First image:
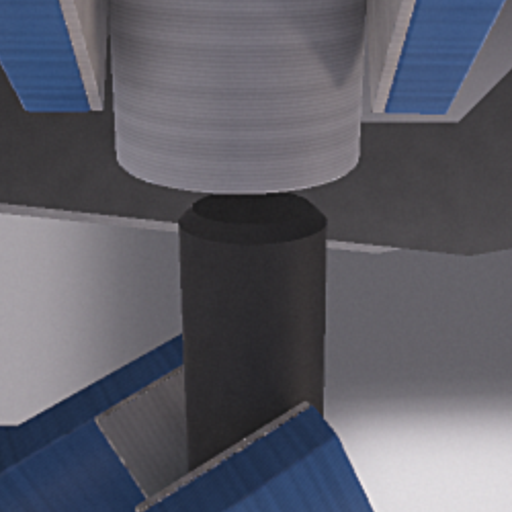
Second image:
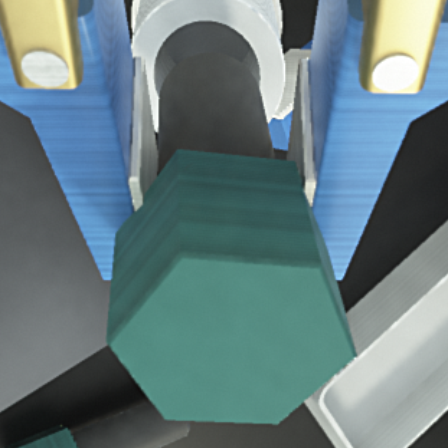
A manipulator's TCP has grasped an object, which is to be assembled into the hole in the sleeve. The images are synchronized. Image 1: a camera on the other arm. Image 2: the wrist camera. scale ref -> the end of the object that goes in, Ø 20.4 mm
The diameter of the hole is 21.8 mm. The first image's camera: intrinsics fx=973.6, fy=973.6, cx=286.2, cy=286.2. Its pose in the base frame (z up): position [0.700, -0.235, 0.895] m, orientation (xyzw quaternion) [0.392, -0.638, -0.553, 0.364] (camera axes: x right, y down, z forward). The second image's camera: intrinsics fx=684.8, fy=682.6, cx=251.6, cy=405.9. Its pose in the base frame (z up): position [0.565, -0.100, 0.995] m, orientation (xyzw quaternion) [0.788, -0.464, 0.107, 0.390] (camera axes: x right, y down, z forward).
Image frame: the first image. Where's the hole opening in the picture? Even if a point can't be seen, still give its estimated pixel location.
(238, 156)
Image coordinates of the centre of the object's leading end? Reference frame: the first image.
(252, 206)
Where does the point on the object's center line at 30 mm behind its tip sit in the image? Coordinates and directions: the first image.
(254, 401)
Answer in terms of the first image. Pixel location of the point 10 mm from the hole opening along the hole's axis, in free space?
(238, 227)
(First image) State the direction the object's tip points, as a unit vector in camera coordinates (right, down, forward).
[0.00, -0.93, -0.37]
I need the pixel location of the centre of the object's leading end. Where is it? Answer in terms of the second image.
(210, 102)
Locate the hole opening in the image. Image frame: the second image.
(207, 78)
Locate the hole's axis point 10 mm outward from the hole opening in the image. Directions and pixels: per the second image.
(207, 99)
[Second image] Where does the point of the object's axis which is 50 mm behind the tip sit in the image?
(225, 246)
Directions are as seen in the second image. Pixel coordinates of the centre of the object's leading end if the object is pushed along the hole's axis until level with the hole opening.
(210, 87)
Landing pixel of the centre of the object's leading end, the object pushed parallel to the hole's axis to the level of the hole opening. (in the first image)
(253, 156)
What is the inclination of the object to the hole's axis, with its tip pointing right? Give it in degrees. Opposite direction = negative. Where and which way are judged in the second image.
-2
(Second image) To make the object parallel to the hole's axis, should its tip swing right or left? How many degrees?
right, 2 deg
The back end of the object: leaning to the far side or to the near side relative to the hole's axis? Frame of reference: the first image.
near side
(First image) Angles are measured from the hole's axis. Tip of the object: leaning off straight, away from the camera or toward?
Away
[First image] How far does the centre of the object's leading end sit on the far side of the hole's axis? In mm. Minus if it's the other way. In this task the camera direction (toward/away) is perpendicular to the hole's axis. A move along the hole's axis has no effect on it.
0.1
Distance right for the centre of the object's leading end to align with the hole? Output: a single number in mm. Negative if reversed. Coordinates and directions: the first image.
-1.9
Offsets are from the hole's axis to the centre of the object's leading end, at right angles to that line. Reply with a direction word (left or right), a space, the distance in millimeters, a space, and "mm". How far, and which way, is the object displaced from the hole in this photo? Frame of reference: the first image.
right 1.9 mm
